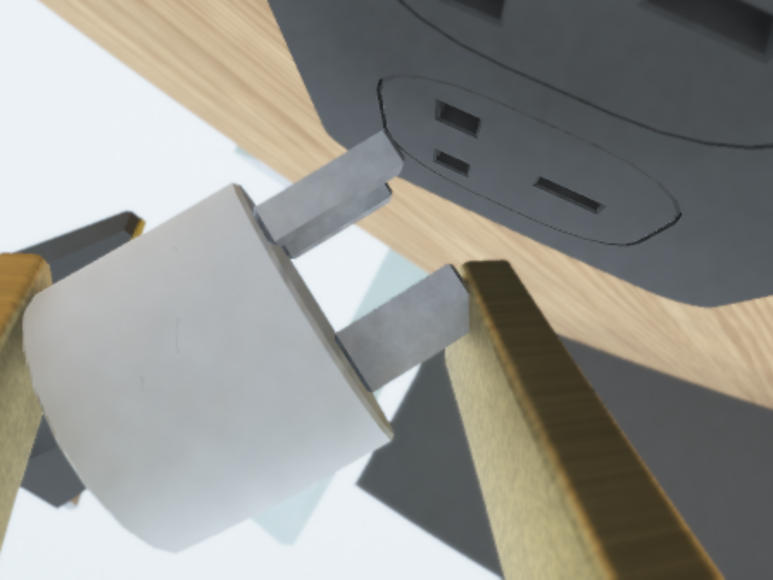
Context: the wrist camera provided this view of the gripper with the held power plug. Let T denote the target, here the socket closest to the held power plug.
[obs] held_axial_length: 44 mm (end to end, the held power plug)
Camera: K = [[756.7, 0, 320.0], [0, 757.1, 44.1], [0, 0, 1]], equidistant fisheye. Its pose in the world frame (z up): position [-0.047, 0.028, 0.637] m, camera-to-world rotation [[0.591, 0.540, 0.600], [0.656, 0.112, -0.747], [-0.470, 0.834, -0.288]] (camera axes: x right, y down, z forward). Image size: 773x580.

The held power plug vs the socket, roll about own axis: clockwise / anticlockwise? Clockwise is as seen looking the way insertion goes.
clockwise
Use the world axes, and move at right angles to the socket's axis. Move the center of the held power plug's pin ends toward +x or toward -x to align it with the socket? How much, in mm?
+x, 12.2 mm
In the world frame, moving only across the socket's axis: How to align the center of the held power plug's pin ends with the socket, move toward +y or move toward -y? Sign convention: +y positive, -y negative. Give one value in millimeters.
-1.0
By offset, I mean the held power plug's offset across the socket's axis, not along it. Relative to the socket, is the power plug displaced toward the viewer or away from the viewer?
Toward the viewer
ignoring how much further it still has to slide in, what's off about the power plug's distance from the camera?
it's too close
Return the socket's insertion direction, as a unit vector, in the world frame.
[0.00, 0.00, -1.00]
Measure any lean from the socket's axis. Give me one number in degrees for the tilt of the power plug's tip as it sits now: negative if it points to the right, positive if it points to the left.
-31°
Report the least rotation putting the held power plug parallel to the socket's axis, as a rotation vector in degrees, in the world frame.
[-24, 19, 0]
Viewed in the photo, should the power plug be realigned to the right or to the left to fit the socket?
Right
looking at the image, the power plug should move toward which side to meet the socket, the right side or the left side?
the right side
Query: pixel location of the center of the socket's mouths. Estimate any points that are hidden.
x=518, y=172
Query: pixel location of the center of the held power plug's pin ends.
x=433, y=236
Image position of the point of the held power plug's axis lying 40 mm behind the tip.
x=139, y=408
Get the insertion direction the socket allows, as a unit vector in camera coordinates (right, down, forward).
[0.47, -0.83, 0.29]
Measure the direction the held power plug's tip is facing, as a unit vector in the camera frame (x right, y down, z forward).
[0.85, -0.50, 0.15]
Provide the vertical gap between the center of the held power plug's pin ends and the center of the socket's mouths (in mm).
14.0 mm
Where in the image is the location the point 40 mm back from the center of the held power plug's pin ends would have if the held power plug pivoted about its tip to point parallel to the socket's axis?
x=270, y=533
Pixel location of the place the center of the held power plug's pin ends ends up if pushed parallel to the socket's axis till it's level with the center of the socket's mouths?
x=484, y=132
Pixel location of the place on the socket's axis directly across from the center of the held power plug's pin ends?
x=473, y=268
